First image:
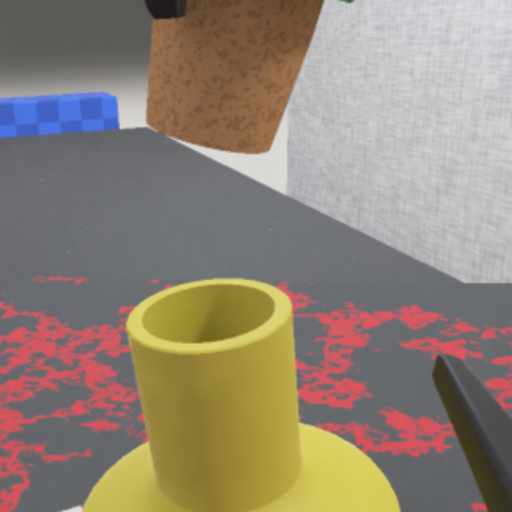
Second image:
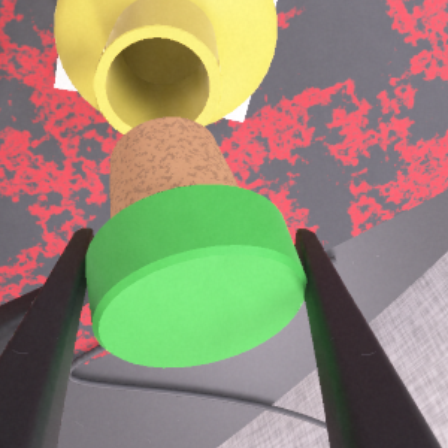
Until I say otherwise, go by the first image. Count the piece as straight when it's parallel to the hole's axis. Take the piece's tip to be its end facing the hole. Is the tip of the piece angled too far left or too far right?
Too far left
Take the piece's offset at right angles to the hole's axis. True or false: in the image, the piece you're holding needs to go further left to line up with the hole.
True
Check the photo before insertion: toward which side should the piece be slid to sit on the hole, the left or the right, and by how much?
The left, 4 mm
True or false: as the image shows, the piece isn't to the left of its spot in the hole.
True
